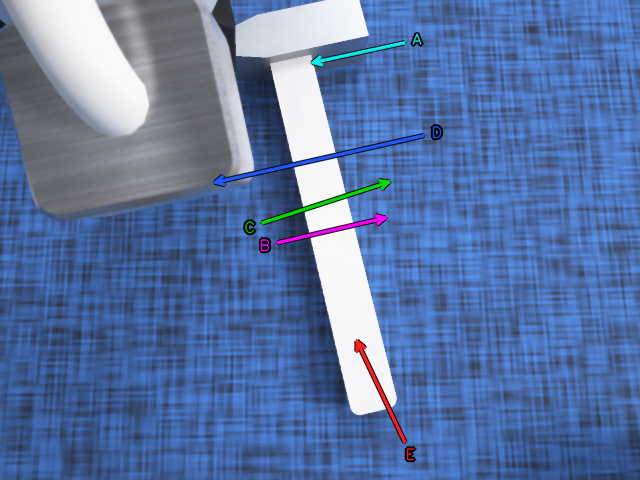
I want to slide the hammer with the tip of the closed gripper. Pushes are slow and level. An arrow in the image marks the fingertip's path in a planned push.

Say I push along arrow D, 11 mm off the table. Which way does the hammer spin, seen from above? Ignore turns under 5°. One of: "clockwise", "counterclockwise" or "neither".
clockwise
